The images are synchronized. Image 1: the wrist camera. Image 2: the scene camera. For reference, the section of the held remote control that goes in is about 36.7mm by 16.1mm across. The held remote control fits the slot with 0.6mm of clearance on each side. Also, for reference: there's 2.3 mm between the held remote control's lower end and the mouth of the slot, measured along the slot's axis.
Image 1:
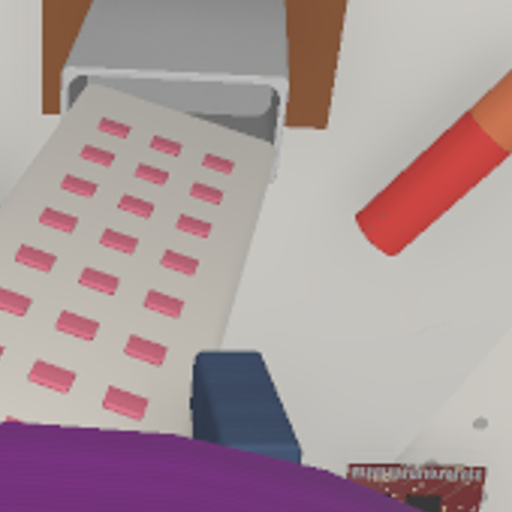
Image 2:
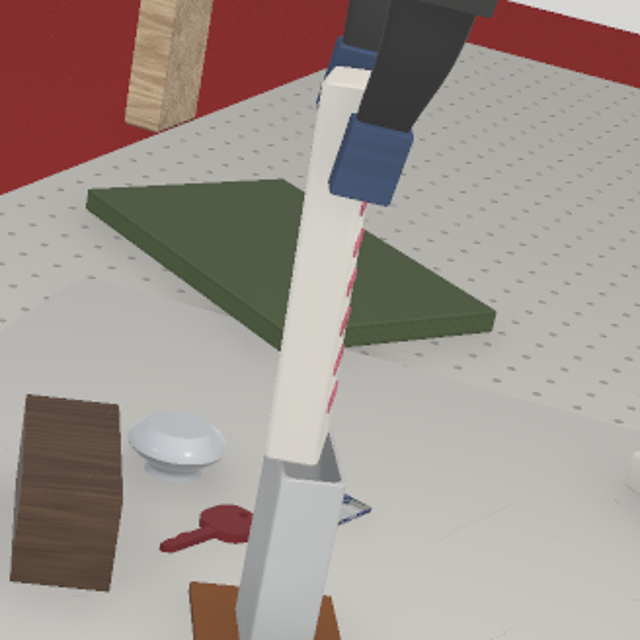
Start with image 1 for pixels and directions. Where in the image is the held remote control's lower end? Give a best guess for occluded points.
(169, 152)
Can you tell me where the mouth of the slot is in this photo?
(169, 127)
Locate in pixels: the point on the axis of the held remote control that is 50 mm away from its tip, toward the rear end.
(108, 280)
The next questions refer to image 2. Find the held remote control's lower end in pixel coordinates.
(296, 445)
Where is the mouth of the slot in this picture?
(307, 452)
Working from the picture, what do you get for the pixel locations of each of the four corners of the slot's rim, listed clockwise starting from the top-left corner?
(274, 423), (328, 429), (342, 483), (285, 477)
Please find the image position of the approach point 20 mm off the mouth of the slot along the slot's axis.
(319, 393)
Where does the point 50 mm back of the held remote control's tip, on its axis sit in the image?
(322, 287)
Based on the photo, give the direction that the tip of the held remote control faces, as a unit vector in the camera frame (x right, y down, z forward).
[-0.12, 0.92, 0.37]
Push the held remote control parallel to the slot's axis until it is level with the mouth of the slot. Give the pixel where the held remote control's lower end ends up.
(295, 451)
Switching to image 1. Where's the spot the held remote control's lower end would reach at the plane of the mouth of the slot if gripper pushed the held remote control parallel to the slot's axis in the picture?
(170, 147)
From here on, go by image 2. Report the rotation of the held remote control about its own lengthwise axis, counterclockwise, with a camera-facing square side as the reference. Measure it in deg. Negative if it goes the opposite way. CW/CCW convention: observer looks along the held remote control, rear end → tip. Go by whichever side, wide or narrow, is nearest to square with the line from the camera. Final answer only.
-4
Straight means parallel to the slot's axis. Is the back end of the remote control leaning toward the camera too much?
No
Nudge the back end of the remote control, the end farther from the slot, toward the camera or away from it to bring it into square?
Toward the camera
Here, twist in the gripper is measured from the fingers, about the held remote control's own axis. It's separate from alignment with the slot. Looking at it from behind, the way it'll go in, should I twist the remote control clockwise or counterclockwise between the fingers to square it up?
counterclockwise
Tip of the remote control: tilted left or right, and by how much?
Right by 2°
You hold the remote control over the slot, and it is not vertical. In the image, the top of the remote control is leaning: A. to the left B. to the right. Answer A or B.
A
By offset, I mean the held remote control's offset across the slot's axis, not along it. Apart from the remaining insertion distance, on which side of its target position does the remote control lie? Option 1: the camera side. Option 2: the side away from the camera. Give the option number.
1
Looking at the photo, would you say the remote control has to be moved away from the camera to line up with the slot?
Yes
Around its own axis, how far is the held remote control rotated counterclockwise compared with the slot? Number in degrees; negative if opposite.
-13
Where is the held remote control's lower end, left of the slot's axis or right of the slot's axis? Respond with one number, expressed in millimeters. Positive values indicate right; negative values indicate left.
-3.7
